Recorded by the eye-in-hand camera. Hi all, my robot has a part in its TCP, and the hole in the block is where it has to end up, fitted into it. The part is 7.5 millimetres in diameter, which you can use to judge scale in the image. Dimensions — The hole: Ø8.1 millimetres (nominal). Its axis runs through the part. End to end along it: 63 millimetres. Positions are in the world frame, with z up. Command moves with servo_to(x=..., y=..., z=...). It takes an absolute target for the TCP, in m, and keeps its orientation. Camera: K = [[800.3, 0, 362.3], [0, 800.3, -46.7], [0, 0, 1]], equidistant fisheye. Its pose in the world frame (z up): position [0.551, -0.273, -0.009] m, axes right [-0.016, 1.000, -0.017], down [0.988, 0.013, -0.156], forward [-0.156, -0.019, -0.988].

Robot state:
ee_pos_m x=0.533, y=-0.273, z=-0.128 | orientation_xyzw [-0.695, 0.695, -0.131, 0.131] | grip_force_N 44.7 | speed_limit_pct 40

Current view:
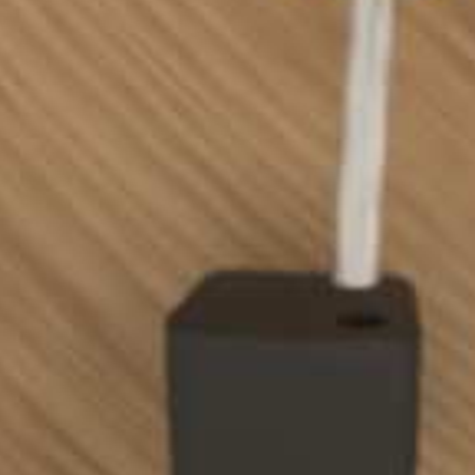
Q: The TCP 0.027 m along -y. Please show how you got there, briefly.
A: Now at x=0.533, y=-0.273, z=-0.128
Move by x=0.000, y=-0.027, z=0.000
x: 0.533 + 0.000 = 0.533
y: -0.273 - 0.027 = -0.300
z: -0.128 + 0.000 = -0.128
Answer: servo_to(x=0.533, y=-0.300, z=-0.128)

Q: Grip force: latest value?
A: 44.7 N
